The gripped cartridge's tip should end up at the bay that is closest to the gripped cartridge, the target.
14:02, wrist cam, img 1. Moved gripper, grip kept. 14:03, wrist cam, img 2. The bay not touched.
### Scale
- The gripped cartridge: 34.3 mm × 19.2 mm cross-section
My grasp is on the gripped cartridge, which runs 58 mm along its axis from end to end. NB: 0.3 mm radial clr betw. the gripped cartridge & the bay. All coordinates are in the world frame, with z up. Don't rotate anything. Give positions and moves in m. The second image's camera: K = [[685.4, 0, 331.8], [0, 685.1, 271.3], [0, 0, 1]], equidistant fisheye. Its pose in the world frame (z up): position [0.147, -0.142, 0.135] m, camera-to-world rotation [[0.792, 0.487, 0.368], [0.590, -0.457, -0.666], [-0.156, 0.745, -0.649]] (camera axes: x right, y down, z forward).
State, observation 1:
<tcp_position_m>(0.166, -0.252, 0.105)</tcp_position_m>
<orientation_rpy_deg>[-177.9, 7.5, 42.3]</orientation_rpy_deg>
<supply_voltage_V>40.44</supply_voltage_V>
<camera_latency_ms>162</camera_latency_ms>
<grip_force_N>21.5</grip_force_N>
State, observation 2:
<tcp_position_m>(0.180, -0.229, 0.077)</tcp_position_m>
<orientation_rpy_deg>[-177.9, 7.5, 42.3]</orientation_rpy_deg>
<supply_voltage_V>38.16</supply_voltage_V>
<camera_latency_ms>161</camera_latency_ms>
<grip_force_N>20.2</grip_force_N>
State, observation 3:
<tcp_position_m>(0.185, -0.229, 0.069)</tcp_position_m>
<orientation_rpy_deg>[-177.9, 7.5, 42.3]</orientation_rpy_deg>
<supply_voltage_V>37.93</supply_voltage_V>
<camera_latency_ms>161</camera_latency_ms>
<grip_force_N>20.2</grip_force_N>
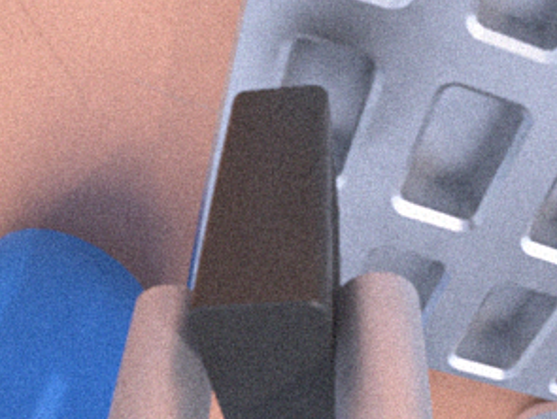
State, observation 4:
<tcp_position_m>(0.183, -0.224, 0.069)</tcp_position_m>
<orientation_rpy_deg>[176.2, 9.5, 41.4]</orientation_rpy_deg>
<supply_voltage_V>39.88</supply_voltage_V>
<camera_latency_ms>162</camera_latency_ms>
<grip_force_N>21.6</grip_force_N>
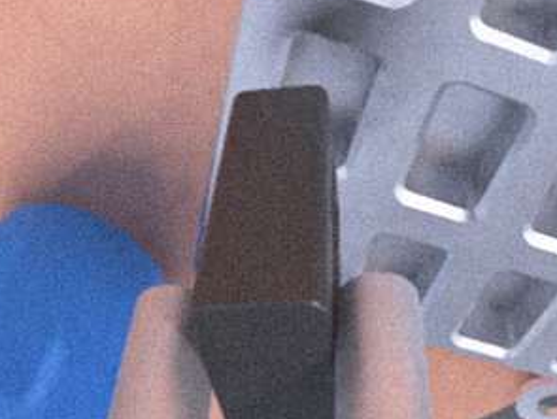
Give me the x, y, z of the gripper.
(0.183, -0.224, 0.069)
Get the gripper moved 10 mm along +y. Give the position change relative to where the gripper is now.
(0.000, 0.010, 0.000)
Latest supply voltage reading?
39.88 V
